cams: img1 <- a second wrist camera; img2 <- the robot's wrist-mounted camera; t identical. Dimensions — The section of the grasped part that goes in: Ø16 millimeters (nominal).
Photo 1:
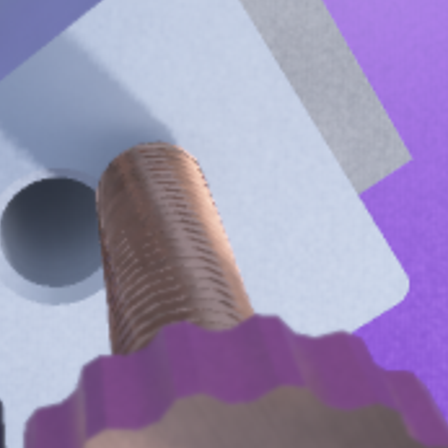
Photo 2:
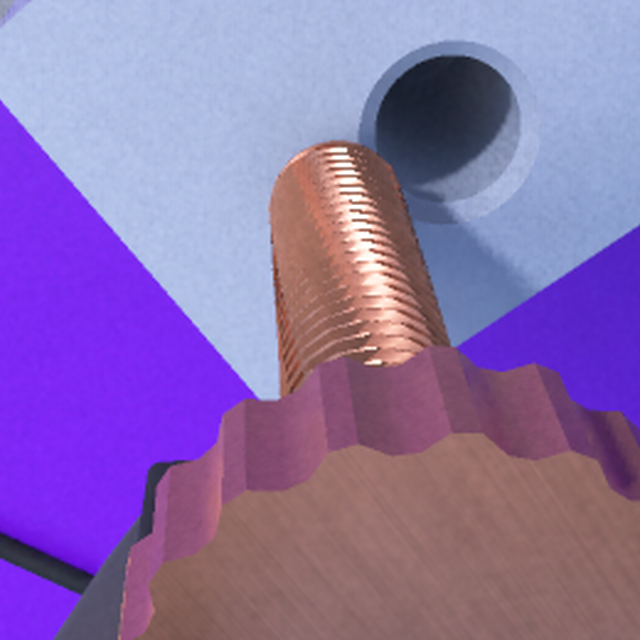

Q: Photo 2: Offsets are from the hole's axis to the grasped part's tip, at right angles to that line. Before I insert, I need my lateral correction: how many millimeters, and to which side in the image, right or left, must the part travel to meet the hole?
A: 14.5 mm, right

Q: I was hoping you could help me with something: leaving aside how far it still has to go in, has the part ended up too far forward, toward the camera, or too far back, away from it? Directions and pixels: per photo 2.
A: back

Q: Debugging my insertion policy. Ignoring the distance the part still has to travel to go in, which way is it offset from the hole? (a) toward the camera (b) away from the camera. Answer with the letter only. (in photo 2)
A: b

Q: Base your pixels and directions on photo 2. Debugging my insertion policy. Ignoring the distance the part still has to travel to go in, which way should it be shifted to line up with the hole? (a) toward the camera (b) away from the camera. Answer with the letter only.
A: a
